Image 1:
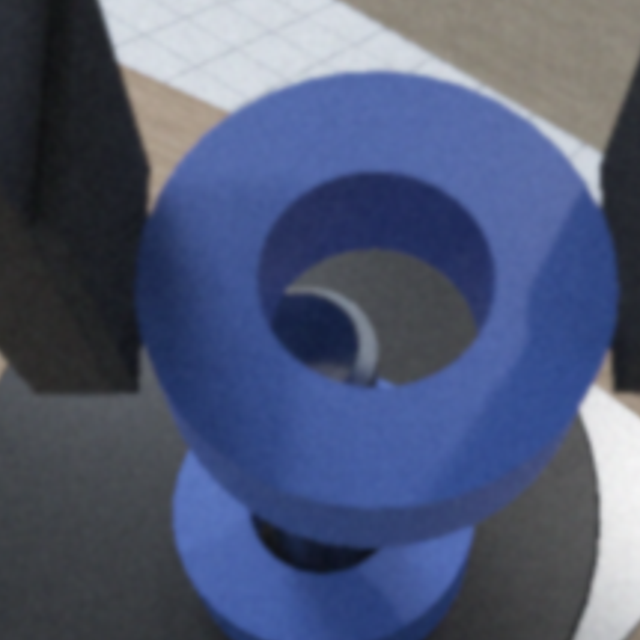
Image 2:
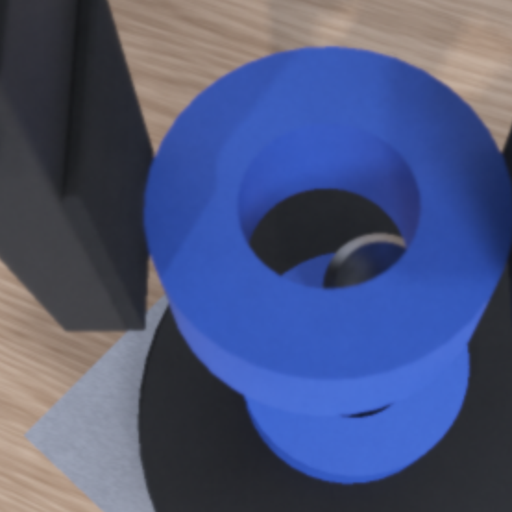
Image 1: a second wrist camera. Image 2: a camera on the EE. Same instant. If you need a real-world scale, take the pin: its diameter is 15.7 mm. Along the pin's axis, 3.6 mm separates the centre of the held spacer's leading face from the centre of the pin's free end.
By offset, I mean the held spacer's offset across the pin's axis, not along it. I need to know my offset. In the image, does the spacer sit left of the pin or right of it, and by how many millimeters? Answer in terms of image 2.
Left of it, 7.9 mm
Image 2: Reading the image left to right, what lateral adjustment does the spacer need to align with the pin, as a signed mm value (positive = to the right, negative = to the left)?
+7.9 mm
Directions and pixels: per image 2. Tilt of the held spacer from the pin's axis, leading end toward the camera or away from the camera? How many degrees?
toward, 5.5 deg
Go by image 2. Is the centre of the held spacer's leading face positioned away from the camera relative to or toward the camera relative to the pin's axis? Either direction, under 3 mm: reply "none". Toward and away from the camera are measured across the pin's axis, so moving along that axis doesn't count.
none
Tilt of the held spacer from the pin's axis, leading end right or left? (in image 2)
right
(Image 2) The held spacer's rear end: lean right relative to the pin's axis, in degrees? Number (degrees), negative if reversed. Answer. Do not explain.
-3.4
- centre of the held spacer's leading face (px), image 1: (373,344)
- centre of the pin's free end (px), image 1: (299,344)
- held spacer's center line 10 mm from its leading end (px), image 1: (375,299)
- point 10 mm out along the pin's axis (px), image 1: (291,290)
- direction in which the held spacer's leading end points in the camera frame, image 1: [0.00, 0.26, 0.96]
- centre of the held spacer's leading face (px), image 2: (326,260)
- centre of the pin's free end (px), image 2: (382,286)
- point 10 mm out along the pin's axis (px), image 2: (392,260)
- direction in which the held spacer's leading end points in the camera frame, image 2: [0.00, 0.26, 0.96]
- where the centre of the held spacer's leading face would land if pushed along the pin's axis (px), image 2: (325,269)
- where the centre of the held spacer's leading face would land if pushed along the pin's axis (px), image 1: (373,361)
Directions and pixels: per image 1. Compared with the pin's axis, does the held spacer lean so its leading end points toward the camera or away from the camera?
away
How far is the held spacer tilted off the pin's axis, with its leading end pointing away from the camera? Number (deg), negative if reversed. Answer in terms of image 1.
6.3
